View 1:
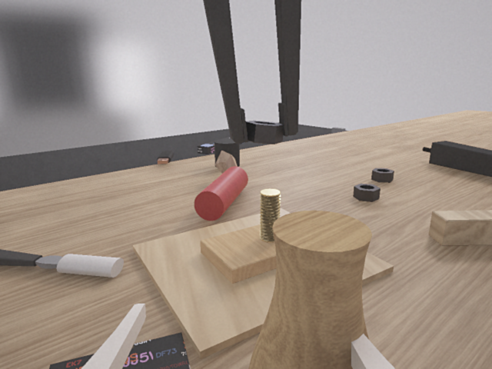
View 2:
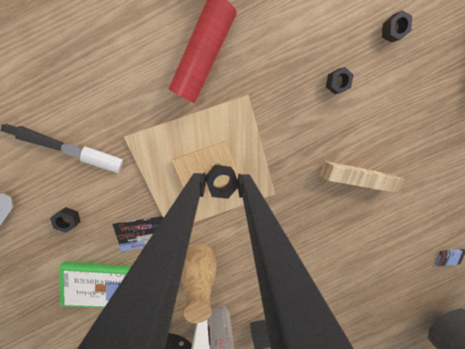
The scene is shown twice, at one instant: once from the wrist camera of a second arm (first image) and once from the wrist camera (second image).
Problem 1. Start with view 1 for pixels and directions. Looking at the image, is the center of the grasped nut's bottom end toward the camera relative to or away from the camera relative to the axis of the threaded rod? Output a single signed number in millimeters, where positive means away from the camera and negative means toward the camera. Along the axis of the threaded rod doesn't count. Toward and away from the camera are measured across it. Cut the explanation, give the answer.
9.3

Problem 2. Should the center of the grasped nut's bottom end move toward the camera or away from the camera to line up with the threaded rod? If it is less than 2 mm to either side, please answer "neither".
Toward

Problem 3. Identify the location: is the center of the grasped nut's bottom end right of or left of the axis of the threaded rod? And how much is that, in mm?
Left, 4.3 mm

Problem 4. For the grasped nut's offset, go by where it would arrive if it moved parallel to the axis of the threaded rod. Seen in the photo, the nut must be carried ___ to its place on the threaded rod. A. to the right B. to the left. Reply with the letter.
A

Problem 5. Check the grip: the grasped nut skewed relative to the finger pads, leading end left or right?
Left

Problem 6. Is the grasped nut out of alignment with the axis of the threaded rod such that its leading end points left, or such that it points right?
Left

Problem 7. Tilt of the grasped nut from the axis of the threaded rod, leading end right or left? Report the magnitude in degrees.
Left, 6°
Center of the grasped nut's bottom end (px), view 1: (263, 140)
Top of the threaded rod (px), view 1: (270, 191)
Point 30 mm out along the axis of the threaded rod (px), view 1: (270, 139)
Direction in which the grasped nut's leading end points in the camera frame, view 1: [-0.09, 0.96, 0.28]
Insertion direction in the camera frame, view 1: [0.01, 0.95, 0.30]
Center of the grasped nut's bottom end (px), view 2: (220, 178)
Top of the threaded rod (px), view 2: (219, 179)
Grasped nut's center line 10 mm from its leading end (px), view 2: (223, 184)
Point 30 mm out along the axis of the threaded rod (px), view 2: (222, 194)
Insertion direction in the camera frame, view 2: [-0.13, -0.32, 0.94]
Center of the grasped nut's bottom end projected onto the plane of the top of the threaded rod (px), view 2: (217, 167)
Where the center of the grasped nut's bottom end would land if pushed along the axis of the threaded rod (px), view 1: (262, 186)

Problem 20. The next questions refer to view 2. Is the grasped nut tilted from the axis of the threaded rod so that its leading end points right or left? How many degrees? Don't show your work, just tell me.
Left, 6°

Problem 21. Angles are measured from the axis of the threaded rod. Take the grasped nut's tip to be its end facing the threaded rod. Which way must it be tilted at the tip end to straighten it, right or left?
right
